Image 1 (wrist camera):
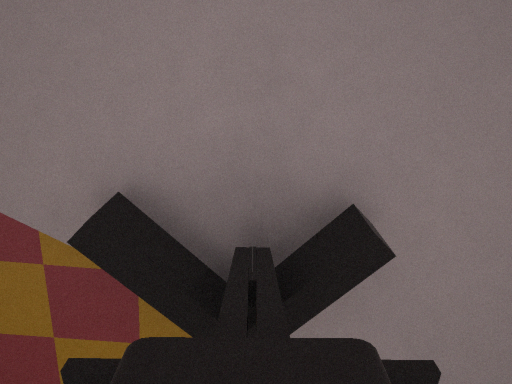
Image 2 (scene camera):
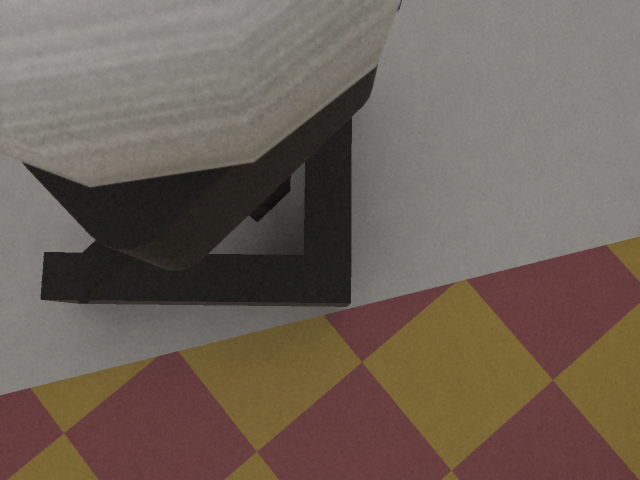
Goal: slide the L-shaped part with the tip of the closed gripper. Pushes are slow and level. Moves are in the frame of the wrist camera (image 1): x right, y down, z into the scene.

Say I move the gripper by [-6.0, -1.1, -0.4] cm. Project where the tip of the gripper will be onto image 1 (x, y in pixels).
[136, 238]

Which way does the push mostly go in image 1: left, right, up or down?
left

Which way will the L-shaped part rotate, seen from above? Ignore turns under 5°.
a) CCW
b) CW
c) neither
a

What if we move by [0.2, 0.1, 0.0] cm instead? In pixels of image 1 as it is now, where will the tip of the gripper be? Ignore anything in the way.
[256, 261]
